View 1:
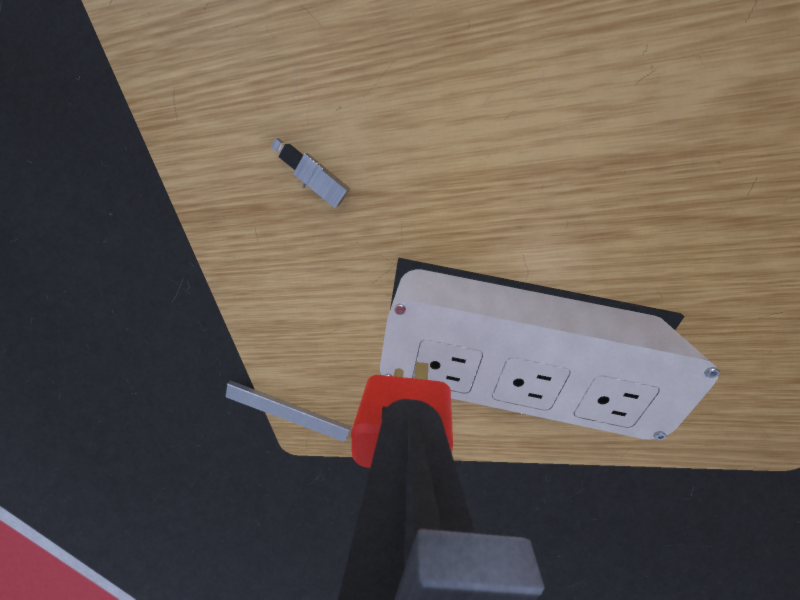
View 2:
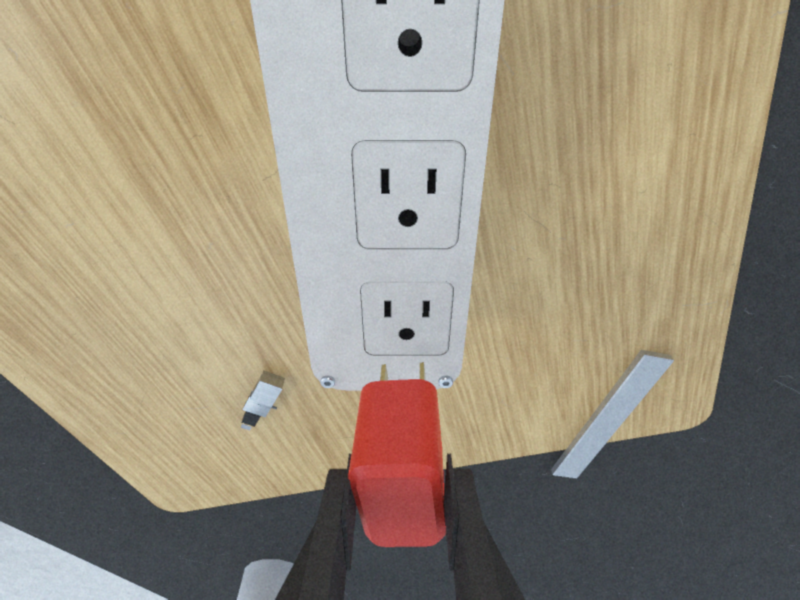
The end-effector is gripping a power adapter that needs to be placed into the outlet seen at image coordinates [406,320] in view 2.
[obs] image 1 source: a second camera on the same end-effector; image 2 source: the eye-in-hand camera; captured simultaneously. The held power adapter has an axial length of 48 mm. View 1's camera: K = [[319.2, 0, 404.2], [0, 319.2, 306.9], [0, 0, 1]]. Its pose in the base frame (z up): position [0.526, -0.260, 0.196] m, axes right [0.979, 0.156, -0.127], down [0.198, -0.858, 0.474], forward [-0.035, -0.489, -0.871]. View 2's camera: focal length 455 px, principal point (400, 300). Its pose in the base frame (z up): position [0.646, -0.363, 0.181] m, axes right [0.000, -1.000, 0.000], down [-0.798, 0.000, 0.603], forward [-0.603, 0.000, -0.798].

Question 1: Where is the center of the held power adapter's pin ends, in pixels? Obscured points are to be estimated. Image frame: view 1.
(410, 372)
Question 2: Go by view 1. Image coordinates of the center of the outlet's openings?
(446, 367)
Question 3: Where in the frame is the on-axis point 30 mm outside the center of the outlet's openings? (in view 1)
(445, 410)
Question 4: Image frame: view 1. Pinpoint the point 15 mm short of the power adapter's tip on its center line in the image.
(408, 393)
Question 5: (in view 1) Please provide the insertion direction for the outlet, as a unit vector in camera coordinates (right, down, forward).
[0.13, -0.47, 0.87]
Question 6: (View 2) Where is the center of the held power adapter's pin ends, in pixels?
(405, 380)
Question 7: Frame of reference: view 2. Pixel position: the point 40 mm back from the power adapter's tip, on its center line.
(400, 487)
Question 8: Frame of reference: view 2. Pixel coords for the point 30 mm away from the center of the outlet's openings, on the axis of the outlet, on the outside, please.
(408, 388)
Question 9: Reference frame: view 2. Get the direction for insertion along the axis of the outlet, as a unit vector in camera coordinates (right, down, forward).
[0.00, -0.60, 0.80]
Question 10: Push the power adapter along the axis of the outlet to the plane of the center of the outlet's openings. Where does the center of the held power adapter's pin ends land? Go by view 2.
(405, 358)
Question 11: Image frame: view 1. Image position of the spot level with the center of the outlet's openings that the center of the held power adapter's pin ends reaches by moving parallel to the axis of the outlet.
(413, 359)
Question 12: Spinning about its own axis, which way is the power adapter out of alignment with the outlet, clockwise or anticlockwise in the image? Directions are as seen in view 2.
It's out anticlockwise.
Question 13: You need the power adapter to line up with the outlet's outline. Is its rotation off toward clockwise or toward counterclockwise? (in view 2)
It's off toward counterclockwise.
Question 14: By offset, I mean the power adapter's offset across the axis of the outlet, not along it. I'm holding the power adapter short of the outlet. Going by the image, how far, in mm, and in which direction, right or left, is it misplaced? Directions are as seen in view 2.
0.8 mm, left
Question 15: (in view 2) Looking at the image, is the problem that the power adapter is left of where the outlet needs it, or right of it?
It's left of it.
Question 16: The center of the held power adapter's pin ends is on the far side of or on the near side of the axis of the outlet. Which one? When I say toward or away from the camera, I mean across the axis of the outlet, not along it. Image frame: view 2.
far side
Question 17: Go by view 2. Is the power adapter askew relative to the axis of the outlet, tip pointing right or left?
right
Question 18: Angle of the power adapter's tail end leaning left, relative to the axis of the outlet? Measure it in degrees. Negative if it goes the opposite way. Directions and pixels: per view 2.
2
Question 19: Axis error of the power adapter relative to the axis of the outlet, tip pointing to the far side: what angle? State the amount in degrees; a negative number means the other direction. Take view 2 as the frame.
1
